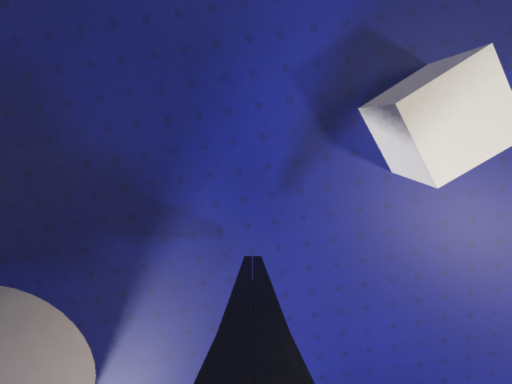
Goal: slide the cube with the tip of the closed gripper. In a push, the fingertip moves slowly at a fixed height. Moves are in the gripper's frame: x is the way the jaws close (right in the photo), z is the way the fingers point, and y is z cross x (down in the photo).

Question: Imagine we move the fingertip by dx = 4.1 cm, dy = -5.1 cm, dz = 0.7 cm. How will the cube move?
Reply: It slides, and turns clockwise by about 25° (seen from above).

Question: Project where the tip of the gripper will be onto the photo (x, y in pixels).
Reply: (390, 104)
